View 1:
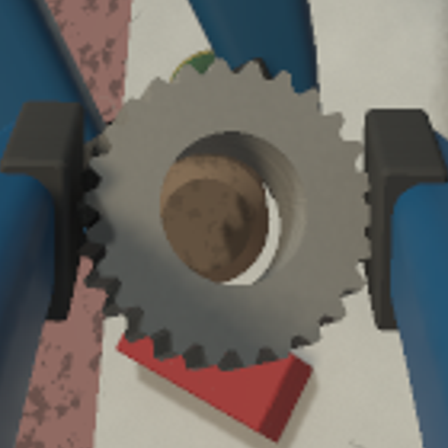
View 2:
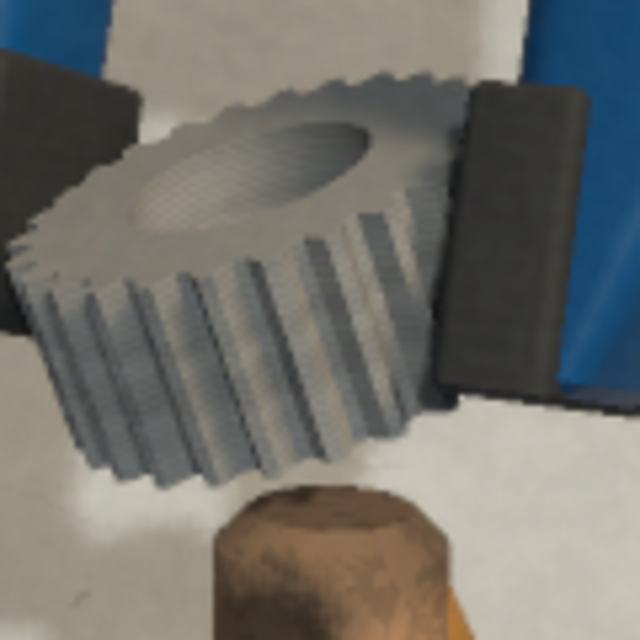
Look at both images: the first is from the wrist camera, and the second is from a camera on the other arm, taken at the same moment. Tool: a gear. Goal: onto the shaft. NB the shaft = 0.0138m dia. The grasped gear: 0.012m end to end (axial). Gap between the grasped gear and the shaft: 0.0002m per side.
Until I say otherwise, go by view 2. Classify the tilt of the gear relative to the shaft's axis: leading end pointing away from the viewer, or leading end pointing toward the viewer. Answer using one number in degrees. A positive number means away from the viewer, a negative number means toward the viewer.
11

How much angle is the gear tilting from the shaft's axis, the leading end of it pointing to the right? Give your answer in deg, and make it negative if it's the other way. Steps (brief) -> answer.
Leading end at (310, 360)
10 mm back along its center line: (257, 202)
If it were straight, that would be at (313, 186)
The difference has a component of 55.1 px to the left
At about 17.87 px/mm, that's 55.1 / 17.87 = 3.1 mm
Its rear end leans asin(3.1 / 10) = 18° that way, so its leading end points to the right
Final answer: 18
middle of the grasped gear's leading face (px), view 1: (211, 223)
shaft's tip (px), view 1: (206, 224)
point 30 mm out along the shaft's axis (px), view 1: (201, 288)
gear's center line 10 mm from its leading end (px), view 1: (230, 209)
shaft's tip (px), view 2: (332, 507)
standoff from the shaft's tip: 9.0 mm
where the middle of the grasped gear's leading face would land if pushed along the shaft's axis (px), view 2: (308, 513)
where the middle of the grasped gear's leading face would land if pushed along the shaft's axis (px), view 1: (212, 207)

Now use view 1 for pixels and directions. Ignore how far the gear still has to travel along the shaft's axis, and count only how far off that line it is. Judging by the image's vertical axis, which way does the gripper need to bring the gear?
Down

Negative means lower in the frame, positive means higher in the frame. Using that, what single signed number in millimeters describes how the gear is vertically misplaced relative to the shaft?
+1.7 mm

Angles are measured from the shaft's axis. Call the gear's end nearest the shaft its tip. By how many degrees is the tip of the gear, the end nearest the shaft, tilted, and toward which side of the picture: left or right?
11° to the left
